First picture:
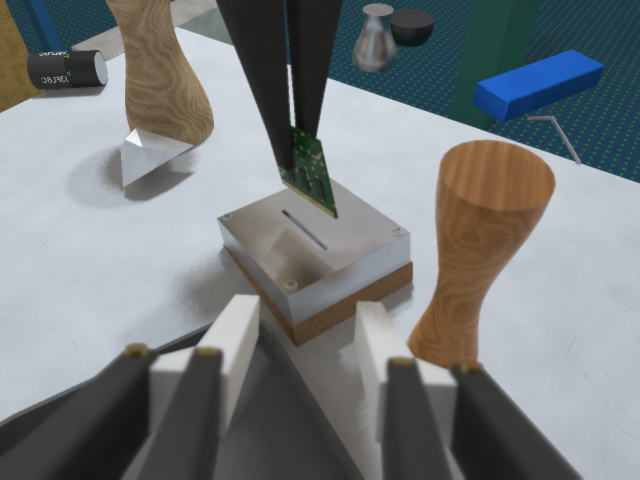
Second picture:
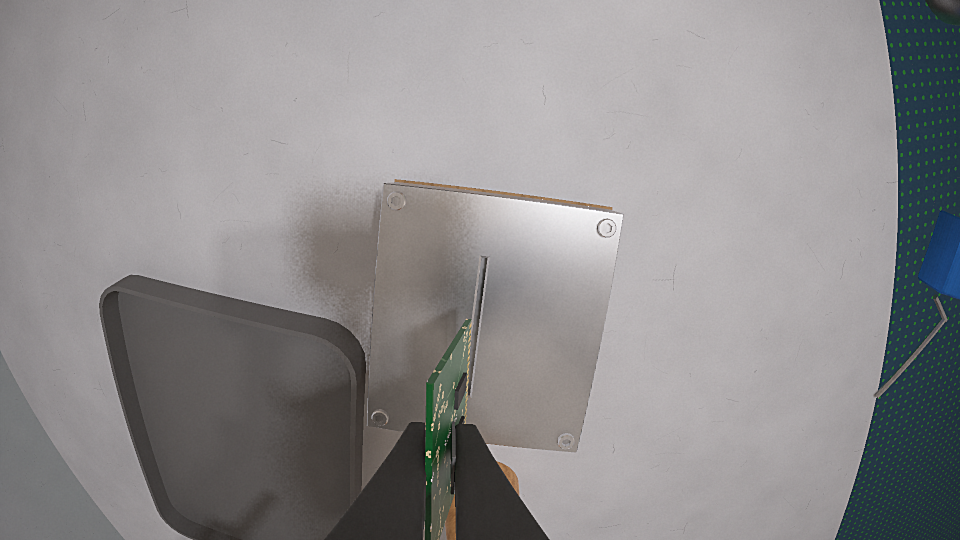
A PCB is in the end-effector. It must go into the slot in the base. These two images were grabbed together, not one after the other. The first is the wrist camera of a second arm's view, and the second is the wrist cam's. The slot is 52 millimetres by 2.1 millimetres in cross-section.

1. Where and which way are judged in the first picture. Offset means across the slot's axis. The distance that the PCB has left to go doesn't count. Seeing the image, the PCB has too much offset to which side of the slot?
The right
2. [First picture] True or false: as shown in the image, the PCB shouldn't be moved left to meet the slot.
False
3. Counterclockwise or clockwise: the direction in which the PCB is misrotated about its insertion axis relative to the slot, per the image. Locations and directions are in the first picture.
counterclockwise
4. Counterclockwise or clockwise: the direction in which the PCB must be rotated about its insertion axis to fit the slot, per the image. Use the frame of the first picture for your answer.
clockwise
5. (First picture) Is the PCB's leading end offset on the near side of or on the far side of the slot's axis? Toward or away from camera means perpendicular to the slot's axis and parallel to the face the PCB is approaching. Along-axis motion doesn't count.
Near side
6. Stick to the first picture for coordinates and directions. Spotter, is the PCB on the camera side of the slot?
Yes
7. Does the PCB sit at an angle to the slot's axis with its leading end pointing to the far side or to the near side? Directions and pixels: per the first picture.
Far side
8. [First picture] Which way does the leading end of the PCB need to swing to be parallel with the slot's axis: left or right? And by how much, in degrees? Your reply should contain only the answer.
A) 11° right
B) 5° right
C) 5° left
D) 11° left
C
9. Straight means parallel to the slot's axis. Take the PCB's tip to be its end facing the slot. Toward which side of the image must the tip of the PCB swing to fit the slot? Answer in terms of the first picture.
Left
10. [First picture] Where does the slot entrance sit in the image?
(303, 227)
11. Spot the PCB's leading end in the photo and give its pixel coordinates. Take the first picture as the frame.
(308, 200)
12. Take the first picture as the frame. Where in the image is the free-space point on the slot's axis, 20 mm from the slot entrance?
(298, 200)
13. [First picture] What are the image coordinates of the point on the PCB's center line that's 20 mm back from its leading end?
(300, 170)
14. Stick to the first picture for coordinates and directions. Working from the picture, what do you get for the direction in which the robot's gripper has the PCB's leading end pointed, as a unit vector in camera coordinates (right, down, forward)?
[0.20, 0.73, 0.65]
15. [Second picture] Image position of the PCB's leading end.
(464, 397)
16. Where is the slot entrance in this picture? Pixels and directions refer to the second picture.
(475, 330)
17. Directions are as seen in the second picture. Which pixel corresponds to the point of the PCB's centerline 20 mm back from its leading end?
(452, 429)
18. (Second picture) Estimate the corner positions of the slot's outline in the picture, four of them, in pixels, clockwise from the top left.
(481, 258), (487, 258), (469, 396), (464, 395)
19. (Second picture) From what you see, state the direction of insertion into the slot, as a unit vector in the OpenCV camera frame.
[0.04, -0.19, 0.98]
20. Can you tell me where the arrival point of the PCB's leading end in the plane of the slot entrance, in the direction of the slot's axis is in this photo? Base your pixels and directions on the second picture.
(470, 365)
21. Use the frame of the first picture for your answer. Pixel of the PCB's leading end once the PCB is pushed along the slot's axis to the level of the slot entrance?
(314, 238)
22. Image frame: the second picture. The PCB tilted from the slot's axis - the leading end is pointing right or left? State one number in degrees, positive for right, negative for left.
6
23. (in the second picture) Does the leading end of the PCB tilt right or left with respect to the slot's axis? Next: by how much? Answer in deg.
6° right
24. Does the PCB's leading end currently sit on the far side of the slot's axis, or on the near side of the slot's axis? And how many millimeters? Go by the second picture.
13.4 mm to the far side
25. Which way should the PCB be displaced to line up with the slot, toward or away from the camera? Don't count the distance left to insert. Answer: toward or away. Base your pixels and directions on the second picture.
toward
